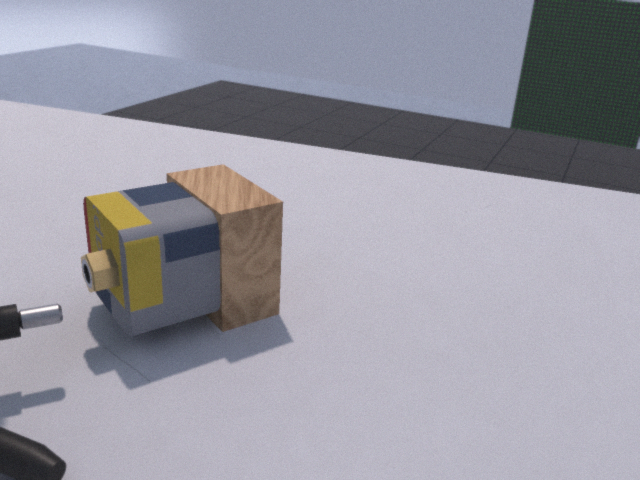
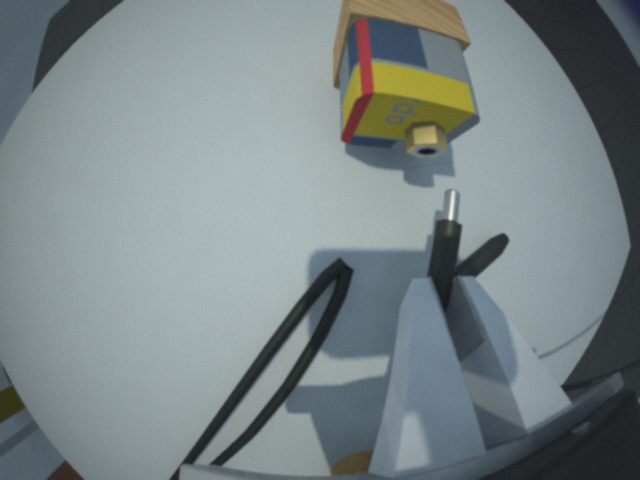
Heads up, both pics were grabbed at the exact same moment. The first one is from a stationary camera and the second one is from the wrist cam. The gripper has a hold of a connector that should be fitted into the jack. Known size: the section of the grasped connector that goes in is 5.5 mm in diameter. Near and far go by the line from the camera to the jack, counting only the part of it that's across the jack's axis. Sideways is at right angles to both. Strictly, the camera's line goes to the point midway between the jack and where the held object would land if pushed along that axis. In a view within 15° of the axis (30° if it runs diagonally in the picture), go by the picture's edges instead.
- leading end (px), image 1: [62, 312]
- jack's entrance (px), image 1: [87, 273]
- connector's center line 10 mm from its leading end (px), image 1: [22, 319]
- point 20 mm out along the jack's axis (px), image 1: [14, 290]
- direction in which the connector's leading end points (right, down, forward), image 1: [0.90, -0.14, 0.41]
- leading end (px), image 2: [452, 190]
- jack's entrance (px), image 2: [426, 151]
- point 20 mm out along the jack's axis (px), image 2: [430, 215]
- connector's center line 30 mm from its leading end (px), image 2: [439, 281]
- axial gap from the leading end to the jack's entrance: 10.8 mm
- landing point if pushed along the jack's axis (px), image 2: [450, 160]
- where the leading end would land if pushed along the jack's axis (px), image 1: [100, 302]
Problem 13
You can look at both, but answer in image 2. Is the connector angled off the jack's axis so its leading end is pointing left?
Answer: no
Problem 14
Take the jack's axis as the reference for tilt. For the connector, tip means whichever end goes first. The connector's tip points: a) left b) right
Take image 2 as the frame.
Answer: b
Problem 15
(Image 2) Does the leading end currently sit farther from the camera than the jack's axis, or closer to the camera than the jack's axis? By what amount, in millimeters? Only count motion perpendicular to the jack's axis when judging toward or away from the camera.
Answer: farther, 9.3 mm
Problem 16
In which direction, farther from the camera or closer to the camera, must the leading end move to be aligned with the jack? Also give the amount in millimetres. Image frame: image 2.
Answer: closer, 9.3 mm
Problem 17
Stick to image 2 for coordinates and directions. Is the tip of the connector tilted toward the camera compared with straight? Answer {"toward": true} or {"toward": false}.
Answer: {"toward": false}
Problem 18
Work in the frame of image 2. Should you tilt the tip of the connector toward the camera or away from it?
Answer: toward
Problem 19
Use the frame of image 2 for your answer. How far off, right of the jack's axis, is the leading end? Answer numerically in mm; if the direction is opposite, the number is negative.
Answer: 7.5
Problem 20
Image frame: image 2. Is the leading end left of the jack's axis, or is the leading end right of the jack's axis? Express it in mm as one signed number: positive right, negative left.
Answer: 7.5
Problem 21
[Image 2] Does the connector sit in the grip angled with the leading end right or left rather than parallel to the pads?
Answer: right
